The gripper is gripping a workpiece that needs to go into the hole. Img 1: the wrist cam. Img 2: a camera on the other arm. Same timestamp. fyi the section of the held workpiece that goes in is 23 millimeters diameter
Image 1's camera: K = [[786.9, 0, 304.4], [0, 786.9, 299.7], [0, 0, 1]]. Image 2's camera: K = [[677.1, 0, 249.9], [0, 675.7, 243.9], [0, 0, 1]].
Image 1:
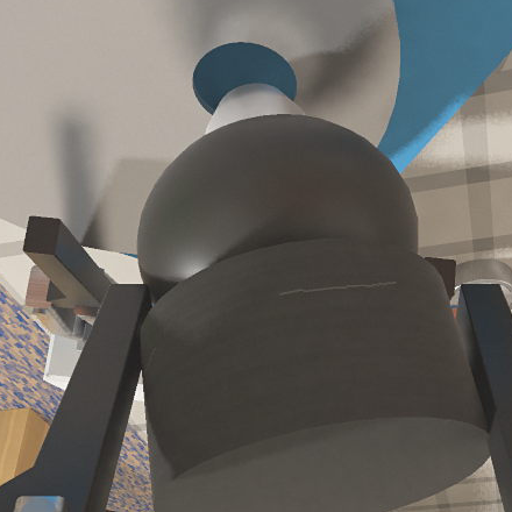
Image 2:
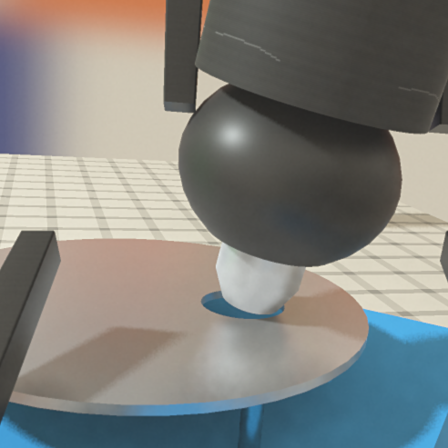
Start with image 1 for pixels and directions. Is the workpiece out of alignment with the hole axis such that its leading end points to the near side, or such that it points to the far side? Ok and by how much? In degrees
near side, 5 degrees
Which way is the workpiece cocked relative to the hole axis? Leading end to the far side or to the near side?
near side
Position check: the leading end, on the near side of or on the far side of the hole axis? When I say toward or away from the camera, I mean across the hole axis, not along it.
far side
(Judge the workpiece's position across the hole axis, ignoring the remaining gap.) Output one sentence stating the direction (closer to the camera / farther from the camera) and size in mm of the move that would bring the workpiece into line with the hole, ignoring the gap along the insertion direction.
Move it 4.1 mm closer to the camera.
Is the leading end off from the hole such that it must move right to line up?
no
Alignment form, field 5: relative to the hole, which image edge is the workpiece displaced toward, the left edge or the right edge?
Right edge
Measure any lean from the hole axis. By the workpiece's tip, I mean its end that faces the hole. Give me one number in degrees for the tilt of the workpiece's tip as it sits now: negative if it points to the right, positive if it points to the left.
+11°
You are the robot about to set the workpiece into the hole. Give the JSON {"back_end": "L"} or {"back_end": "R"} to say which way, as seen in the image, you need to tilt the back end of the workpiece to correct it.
{"back_end": "L"}
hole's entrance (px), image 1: (244,86)
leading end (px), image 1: (252,109)
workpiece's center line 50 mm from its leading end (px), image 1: (289,299)
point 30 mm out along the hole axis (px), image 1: (238,185)
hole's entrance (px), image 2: (242,303)
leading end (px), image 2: (250,300)
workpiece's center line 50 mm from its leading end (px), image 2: (304,120)
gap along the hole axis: 2.7 mm
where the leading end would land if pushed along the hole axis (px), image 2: (249,309)
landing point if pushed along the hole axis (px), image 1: (253,101)
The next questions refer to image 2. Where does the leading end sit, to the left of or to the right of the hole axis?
right
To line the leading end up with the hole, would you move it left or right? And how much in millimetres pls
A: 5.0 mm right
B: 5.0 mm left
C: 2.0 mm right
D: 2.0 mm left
D
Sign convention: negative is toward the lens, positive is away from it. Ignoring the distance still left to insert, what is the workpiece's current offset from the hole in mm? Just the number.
-4.1
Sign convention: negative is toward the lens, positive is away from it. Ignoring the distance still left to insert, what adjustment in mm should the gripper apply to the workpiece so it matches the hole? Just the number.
4.1
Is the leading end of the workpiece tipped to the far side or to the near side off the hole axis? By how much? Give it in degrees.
far side, 5 degrees
